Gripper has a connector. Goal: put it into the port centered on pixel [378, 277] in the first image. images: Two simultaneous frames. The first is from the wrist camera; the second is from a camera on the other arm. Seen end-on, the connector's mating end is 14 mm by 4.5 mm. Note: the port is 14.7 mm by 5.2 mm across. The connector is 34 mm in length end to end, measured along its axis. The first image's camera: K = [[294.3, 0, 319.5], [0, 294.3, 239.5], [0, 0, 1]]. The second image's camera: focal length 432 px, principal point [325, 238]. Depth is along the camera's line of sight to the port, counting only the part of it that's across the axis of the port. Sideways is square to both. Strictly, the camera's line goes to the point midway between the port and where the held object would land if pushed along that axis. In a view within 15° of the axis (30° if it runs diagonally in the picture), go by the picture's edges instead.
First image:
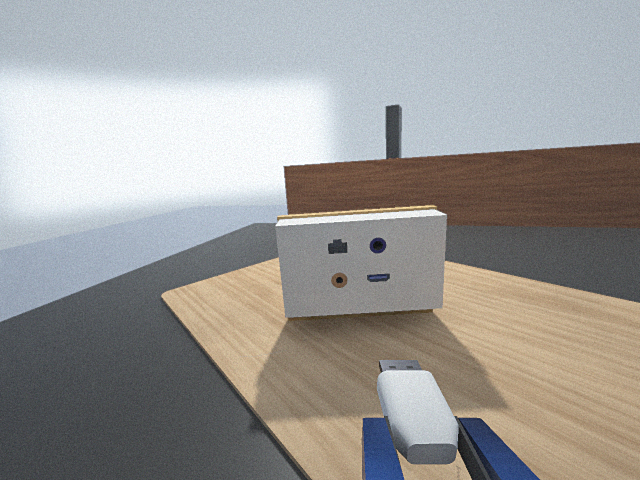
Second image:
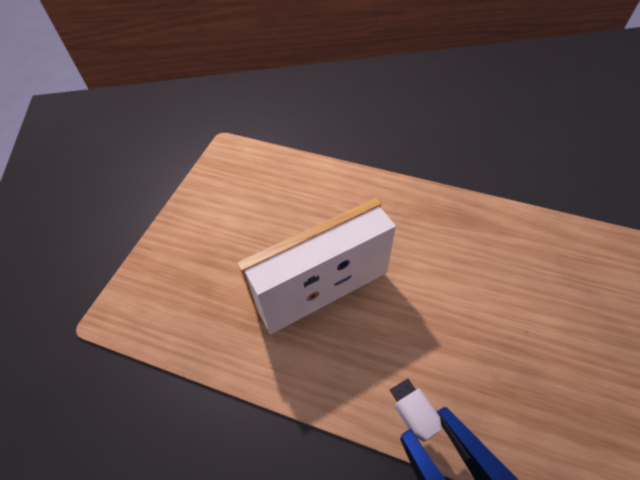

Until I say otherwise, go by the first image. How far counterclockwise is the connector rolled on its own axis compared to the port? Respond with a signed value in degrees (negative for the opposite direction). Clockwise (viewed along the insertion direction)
-4
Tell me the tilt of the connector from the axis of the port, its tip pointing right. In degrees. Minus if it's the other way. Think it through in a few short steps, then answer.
Tip at [397, 364]
30 mm back along its center line: [425, 438]
If it were straight, that would be at [425, 437]
The difference has a component of 0.2 px right
At about 3.66 px/mm, that's 0.2 / 3.66 = 0.1 mm
Its rear end leans asin(0.1 / 30) = 0° that way
Answer: 0
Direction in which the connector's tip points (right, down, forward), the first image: [0.00, -0.27, 0.96]
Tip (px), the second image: [398, 384]
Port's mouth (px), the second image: [342, 280]
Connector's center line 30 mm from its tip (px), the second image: [428, 428]
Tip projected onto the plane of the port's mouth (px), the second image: [332, 286]
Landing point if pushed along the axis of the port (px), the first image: [365, 279]
